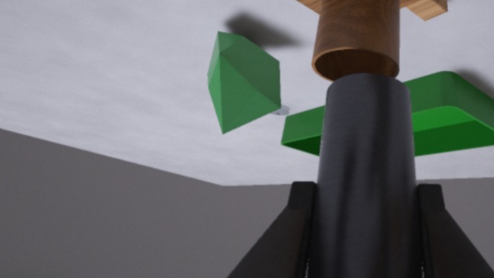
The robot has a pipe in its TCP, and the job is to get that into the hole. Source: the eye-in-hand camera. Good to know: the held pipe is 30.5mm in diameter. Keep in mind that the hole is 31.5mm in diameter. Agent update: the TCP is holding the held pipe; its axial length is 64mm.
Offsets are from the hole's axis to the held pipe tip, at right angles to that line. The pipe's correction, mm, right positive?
-5.6 mm

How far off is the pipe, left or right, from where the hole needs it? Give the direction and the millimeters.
5.6 mm right

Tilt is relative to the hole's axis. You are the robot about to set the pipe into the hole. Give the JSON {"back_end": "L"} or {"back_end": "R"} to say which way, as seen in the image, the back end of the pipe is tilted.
{"back_end": "R"}

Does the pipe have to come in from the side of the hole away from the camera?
No

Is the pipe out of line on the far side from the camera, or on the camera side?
On the camera side, 1.7 mm.

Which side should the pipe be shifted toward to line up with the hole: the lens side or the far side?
the far side

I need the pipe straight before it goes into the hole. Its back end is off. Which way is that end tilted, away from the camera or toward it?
Toward the camera.
